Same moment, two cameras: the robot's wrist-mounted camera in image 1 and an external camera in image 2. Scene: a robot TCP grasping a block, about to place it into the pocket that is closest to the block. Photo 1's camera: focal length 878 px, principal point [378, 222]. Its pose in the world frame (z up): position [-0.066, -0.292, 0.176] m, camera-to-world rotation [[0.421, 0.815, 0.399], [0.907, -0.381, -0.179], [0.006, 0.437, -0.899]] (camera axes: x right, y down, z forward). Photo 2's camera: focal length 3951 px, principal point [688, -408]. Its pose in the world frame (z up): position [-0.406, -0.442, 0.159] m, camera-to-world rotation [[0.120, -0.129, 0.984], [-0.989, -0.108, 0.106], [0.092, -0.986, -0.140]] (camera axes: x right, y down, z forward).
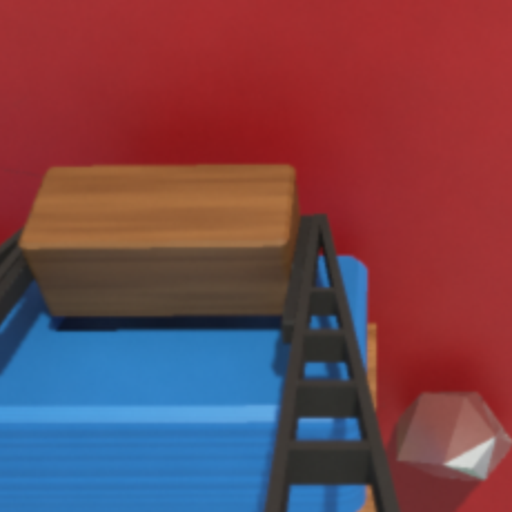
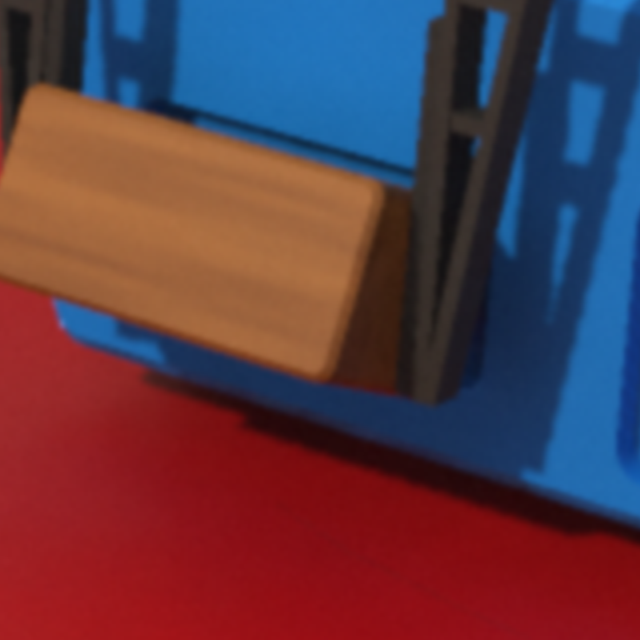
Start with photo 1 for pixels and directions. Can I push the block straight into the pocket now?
No. Tilt the block's rear end 6 deg right and 19 deg away from the camera, pivoting on its leading end. Then guide it straight in.
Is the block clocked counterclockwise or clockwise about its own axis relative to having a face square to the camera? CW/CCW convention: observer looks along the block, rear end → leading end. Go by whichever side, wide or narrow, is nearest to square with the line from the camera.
clockwise
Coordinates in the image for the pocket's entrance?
[183, 300]
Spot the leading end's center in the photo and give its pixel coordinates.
[181, 275]
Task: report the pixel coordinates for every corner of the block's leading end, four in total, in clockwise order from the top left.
[77, 240], [299, 238], [293, 313], [53, 315]
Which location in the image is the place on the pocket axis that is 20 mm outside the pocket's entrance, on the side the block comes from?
[173, 208]
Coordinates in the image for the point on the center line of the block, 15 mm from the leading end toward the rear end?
[166, 222]
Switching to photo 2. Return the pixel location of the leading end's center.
[276, 252]
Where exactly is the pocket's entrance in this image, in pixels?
[308, 240]
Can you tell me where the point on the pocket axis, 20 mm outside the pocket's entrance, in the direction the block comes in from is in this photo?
[191, 280]
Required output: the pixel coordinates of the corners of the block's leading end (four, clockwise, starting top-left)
[137, 117], [475, 214], [424, 395], [87, 288]
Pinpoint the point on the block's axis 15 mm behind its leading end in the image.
[198, 234]
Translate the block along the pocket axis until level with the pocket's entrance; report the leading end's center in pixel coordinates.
[308, 241]
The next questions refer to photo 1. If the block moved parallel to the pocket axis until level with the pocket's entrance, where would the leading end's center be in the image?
[183, 300]
